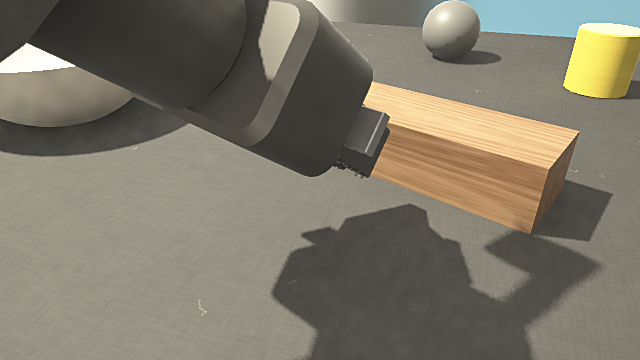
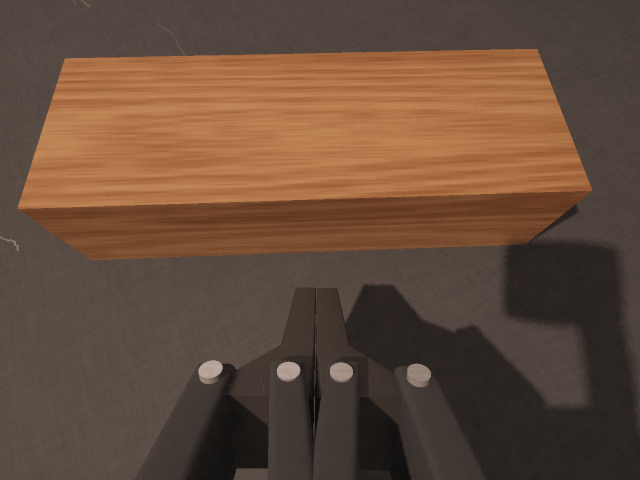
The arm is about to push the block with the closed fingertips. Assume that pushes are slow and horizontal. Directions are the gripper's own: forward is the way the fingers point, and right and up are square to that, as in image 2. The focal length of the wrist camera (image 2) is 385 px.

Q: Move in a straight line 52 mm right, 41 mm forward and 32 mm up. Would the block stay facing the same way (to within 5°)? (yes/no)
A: no

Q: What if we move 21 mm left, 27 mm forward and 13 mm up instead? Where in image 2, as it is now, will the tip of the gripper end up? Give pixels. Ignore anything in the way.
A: (253, 236)

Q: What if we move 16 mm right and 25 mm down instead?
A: (365, 383)

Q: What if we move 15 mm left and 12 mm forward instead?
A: (268, 294)

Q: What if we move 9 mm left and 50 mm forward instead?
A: (296, 238)
